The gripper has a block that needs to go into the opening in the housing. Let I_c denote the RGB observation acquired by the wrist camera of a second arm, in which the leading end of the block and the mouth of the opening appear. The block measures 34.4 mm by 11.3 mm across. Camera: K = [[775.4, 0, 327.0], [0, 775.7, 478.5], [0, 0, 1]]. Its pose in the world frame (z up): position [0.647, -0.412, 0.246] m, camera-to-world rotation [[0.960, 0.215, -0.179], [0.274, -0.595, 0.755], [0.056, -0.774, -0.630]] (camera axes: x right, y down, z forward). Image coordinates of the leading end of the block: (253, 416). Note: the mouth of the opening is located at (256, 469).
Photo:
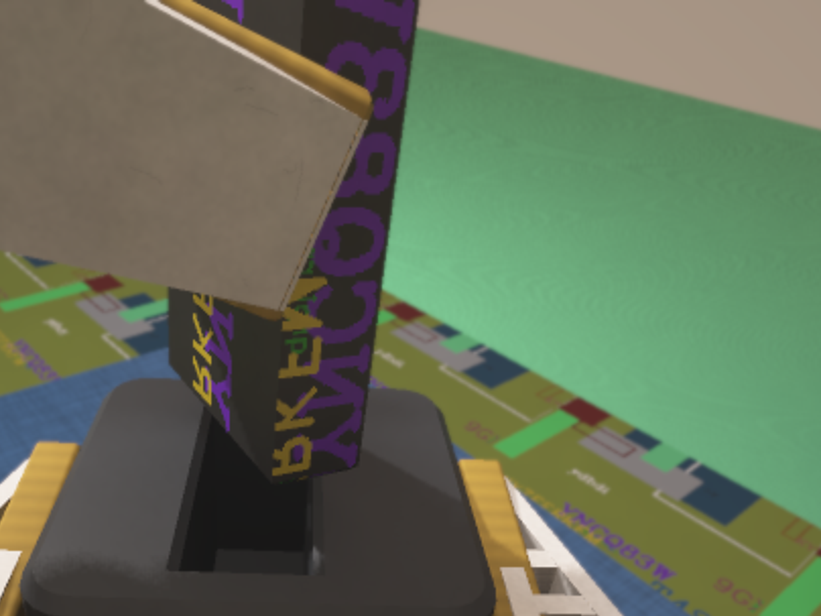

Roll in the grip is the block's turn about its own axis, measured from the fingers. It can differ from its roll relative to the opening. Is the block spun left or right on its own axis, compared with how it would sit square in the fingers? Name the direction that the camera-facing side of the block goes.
right
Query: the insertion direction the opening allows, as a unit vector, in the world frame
[0.02, -0.09, -1.00]
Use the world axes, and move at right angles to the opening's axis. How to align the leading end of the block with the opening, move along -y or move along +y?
-y
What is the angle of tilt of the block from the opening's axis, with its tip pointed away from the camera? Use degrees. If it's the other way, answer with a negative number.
-2
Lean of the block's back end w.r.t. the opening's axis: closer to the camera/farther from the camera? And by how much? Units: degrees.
farther, 2 degrees
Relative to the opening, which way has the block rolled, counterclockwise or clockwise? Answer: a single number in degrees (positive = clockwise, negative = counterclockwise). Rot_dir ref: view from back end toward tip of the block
-27
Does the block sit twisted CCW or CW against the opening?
It sits twisted 27° CCW.
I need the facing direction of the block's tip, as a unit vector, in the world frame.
[0.00, -0.14, -0.99]
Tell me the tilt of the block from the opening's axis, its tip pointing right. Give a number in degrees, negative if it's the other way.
-2
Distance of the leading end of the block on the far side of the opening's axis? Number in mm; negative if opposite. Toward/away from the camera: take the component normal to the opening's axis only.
6.6
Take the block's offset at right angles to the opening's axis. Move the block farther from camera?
No
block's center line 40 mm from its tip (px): (270, 73)
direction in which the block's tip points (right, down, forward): [-0.09, 0.85, 0.51]
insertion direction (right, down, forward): [-0.06, 0.83, 0.55]
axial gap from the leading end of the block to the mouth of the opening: 4.0 mm
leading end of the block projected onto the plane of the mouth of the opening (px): (253, 442)
